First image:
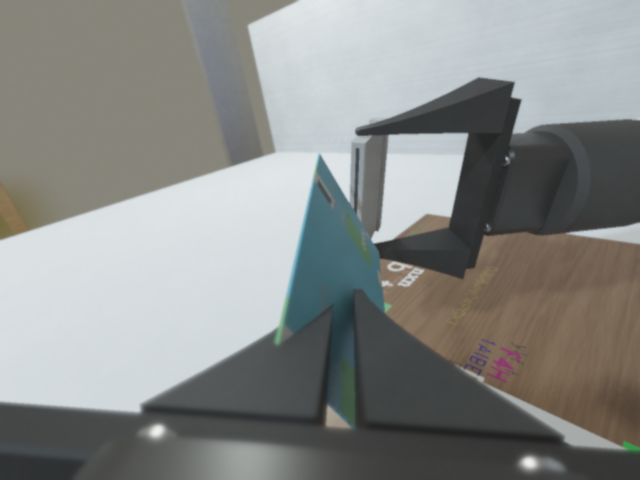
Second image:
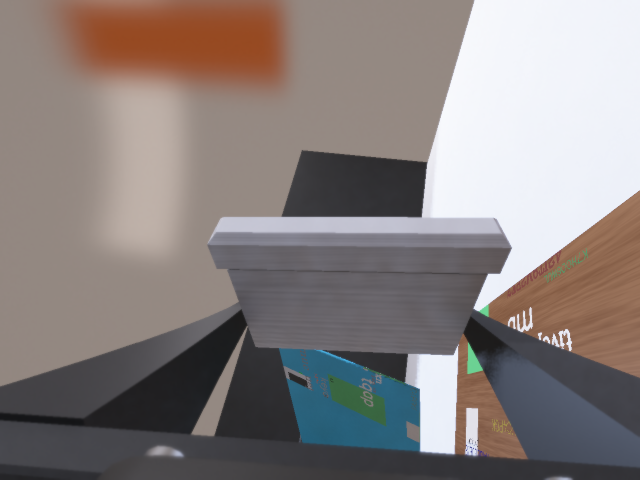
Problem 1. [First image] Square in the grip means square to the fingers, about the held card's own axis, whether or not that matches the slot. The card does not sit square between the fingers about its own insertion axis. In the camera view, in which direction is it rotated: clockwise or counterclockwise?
Counterclockwise
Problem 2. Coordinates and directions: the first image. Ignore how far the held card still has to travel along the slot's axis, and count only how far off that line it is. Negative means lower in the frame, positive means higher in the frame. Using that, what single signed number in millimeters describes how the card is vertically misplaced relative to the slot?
+4.5 mm
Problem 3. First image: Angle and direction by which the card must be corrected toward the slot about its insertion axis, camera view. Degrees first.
28° clockwise
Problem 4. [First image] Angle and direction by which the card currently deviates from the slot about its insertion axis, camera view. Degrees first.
28° counterclockwise
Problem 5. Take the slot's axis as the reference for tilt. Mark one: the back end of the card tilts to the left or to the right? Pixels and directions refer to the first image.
right
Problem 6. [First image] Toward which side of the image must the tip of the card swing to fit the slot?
Right
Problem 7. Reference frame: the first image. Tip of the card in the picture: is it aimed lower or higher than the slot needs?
higher
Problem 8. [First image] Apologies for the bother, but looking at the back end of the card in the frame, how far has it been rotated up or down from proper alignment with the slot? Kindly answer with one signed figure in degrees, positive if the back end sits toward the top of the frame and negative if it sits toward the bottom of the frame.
-5°
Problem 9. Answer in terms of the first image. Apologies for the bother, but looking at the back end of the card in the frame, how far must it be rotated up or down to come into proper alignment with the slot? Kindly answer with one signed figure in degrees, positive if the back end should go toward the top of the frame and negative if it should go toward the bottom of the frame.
+5°
